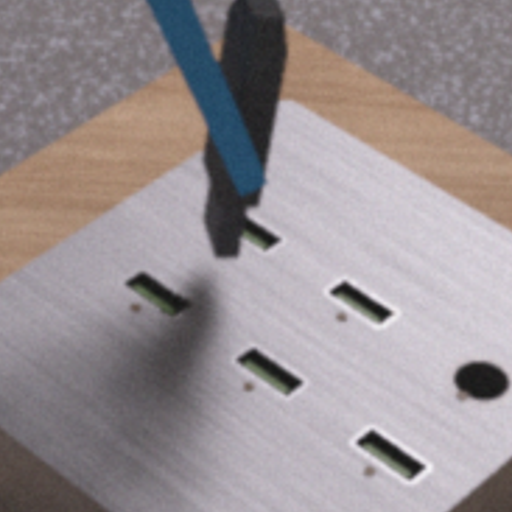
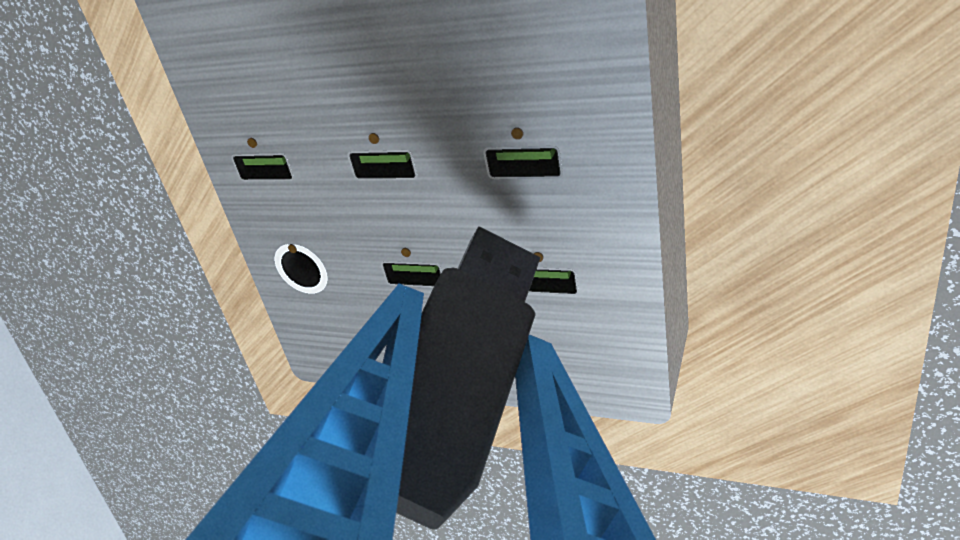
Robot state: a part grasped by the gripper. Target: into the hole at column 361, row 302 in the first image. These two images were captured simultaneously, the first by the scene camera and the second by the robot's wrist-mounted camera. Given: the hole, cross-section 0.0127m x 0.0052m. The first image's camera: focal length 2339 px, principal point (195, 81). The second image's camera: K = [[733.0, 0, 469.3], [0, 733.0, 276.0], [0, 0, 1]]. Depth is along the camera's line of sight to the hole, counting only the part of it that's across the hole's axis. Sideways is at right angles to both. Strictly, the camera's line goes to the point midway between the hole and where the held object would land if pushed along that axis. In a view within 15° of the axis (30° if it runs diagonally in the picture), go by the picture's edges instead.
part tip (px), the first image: (220, 239)
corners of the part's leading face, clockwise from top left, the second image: (478, 224), (541, 256), (530, 271), (470, 240)
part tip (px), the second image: (505, 248)
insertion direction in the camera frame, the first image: [-0.02, 0.78, 0.62]
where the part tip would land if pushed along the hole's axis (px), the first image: (219, 267)
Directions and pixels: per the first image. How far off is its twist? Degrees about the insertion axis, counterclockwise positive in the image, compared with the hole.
-35.9
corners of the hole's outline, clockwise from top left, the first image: (325, 292), (344, 278), (398, 313), (379, 327)
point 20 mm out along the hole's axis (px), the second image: (367, 337)
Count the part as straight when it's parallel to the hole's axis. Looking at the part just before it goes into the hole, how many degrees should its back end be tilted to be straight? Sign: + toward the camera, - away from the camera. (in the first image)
+8.1°
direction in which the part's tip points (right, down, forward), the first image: [-0.14, 0.85, 0.50]
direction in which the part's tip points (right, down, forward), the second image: [0.30, -0.70, 0.64]
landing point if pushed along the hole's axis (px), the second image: (517, 227)
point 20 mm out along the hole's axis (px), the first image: (369, 218)
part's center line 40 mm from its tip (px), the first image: (254, 48)
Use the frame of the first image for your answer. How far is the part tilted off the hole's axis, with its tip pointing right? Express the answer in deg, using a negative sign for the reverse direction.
-6.2
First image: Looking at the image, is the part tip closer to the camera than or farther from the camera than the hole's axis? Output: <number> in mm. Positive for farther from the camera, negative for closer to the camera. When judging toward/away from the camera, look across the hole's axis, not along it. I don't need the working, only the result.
6.5
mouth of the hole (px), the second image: (412, 274)
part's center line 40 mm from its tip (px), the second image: (426, 445)
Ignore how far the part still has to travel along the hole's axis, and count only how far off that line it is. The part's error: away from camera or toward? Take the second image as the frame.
Toward the camera.
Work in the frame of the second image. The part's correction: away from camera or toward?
Away from the camera.
